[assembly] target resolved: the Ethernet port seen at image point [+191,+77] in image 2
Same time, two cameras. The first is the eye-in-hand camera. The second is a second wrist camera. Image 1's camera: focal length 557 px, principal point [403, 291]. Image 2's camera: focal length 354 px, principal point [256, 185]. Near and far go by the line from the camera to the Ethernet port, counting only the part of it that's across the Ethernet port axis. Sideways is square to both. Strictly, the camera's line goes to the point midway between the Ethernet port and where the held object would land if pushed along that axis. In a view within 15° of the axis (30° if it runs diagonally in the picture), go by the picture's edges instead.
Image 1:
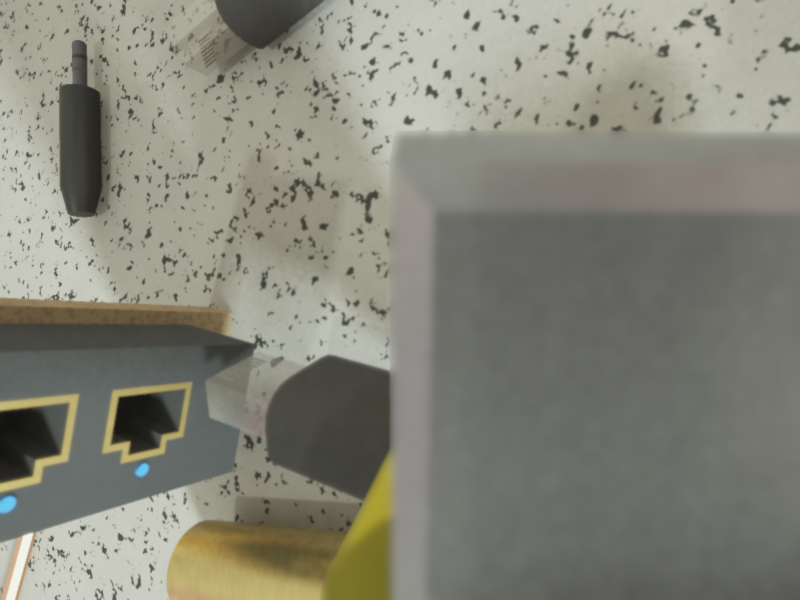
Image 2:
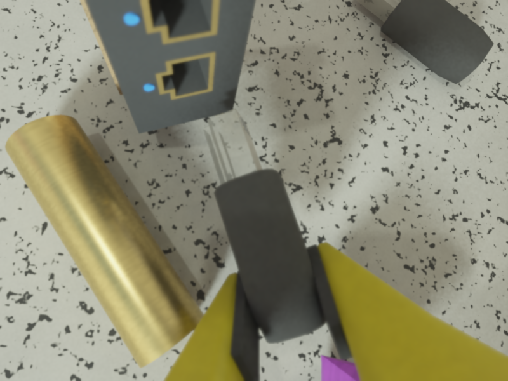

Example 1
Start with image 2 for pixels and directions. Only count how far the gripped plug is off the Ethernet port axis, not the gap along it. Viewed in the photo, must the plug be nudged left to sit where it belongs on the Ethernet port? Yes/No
Yes
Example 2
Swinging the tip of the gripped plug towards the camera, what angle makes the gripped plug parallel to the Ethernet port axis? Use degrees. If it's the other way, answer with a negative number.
0.0
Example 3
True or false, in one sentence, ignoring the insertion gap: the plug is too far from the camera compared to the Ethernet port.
True, it is too far from the camera.
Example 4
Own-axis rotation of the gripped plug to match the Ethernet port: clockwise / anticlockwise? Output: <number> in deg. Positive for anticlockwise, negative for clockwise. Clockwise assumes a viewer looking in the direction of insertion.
-20.7
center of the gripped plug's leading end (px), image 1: [233, 382]
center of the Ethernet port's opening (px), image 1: [150, 415]
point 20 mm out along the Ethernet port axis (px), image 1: [243, 454]
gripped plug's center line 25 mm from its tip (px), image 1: [360, 425]
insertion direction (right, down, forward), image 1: [-0.87, -0.17, 0.47]
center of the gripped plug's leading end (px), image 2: [228, 121]
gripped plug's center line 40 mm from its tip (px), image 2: [286, 294]
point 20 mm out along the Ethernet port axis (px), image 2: [220, 167]
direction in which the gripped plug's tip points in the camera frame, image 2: [-0.32, -0.93, 0.19]
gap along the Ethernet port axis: 7.5 mm
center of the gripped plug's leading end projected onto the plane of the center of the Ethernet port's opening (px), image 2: [218, 93]
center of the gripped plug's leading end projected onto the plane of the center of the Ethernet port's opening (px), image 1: [202, 372]
